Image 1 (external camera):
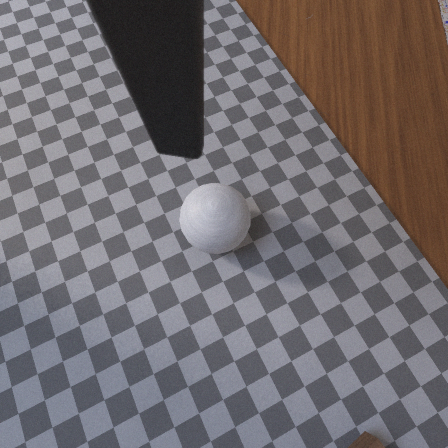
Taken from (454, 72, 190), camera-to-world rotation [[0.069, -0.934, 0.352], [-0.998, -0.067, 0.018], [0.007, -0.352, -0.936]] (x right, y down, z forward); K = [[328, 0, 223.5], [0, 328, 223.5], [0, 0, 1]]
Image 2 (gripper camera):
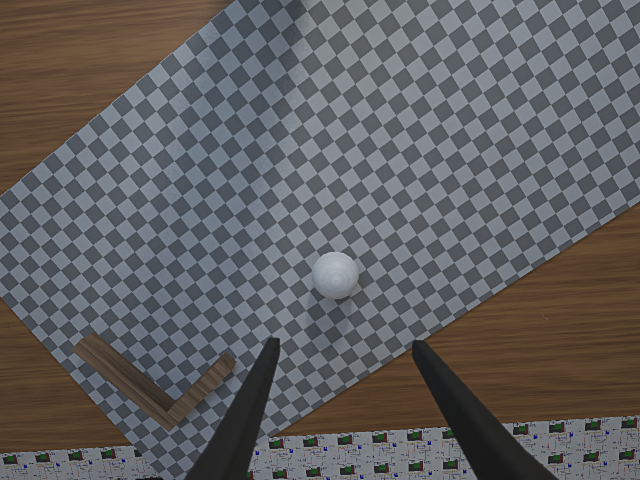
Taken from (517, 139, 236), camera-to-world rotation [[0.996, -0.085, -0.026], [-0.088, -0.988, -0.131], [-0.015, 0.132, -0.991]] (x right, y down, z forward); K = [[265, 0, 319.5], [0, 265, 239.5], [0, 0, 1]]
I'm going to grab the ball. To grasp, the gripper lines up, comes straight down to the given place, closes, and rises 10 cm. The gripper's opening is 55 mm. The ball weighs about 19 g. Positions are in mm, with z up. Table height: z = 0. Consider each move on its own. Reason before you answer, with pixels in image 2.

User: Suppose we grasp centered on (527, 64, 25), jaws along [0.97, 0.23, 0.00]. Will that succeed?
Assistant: Open fingertips: (313, 305) and (376, 285)
Their height above the table: 25 mm
Way in: clear.
The fingers overlap it by 9 mm from their tips.
They meet a corner or a slope.
That's too steep for friction to hold.
Answer: No

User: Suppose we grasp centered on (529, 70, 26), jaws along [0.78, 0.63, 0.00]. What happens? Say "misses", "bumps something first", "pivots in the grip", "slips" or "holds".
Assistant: Open fingertips: (322, 310) and (371, 265)
Their height above the table: 26 mm
Way in: clear.
The fingers overlap it by 11 mm from their tips.
They meet a corner or a slope.
That's too steep for friction to hold.
Answer: slips

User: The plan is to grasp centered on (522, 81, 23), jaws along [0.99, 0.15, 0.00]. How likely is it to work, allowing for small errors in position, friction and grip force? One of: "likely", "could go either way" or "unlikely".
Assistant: Open fingertips: (304, 282) and (369, 267)
Their height above the table: 23 mm
Way in: clear.
The fingers overlap it by 16 mm from their tips.
Width at the pads: 37 mm
Once gripped, the pads press on it about 10° from head-on.
Weight: about 19 g
Center of mass: (335, 275), 1 mm horizontally from the middle of where it's gripped
The pads can hold that.
Answer: likely
